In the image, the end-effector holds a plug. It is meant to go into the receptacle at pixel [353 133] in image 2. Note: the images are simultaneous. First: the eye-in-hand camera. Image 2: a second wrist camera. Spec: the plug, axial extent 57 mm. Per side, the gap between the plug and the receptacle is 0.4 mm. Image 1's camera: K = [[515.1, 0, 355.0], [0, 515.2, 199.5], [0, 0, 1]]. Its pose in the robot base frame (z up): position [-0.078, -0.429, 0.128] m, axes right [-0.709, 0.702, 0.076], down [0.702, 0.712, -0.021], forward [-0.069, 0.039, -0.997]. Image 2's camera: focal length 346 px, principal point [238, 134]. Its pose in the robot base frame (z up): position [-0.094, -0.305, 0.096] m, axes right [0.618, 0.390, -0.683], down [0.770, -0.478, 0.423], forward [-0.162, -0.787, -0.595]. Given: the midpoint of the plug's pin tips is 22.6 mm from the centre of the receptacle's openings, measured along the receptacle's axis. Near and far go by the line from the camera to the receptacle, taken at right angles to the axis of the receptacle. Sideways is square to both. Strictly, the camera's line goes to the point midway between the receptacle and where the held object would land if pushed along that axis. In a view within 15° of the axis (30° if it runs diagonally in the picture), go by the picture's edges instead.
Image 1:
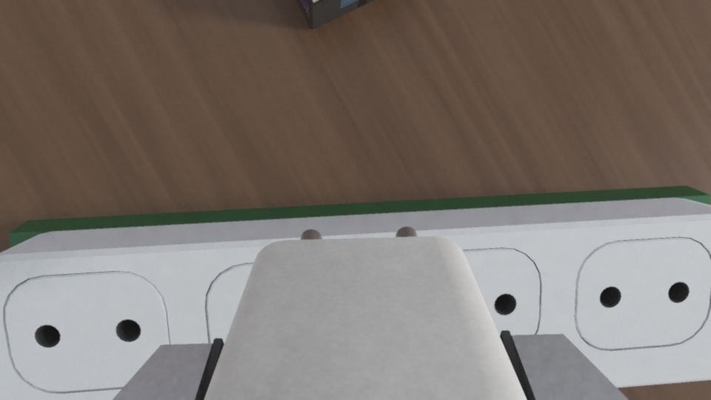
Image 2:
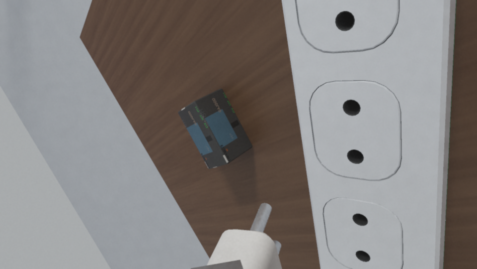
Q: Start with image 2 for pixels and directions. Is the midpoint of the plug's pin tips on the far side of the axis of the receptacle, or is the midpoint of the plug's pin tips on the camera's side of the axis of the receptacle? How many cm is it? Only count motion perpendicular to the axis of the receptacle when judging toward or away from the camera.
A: far side, 3.94 cm
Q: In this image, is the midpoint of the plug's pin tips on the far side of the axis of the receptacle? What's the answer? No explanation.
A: yes
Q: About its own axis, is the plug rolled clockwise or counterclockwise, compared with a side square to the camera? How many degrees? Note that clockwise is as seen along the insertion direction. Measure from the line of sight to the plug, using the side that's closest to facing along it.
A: counterclockwise, 25.0 degrees
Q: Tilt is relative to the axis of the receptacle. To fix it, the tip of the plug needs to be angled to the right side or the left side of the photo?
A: It needs to be angled to the right side.
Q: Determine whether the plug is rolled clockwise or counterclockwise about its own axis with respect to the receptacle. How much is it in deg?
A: 0.0 degrees
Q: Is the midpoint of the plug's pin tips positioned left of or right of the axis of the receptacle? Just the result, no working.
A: left
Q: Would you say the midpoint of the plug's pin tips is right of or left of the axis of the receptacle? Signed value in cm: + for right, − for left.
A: -0.52
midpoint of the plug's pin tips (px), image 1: [358, 236]
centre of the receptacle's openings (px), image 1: [469, 306]
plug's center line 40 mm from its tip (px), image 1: [362, 373]
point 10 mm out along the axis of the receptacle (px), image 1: [482, 323]
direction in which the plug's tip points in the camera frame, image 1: [-0.01, -0.37, 0.93]
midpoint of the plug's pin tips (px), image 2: [271, 225]
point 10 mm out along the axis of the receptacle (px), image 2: [344, 146]
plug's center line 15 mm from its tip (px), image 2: [260, 257]
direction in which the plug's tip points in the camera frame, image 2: [0.34, -0.52, 0.78]
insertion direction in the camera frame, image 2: [0.53, -0.45, 0.72]
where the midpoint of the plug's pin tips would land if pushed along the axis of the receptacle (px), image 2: [295, 191]
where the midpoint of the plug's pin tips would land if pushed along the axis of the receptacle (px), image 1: [350, 213]
